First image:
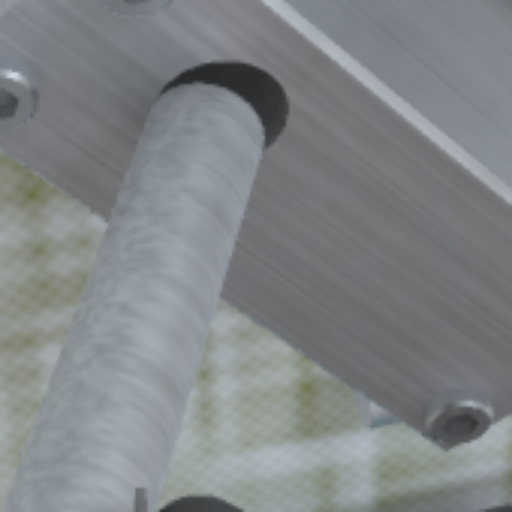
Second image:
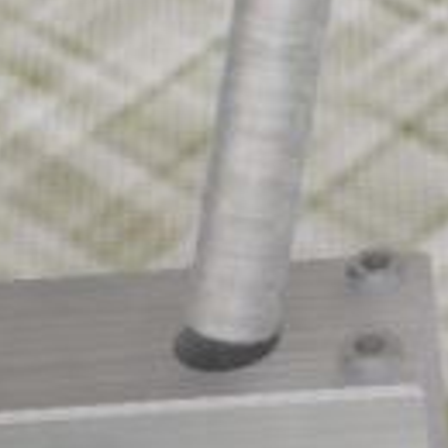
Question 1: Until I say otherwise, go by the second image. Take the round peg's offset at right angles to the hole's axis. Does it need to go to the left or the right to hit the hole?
left
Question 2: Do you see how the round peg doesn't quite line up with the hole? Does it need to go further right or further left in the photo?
It needs to go further left.
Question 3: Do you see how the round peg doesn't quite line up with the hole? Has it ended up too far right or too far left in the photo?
It's ended up too far right.
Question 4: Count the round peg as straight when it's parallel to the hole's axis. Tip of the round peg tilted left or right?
Left
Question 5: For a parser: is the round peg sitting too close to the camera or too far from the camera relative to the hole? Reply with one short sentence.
It is too far from the camera.
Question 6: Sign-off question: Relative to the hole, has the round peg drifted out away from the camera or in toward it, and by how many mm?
Out away from the camera, 1 mm
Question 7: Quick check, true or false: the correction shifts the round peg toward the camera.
True
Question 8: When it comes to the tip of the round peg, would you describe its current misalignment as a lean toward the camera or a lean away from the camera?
Toward
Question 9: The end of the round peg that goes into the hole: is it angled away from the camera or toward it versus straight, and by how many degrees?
Toward the camera, 6°
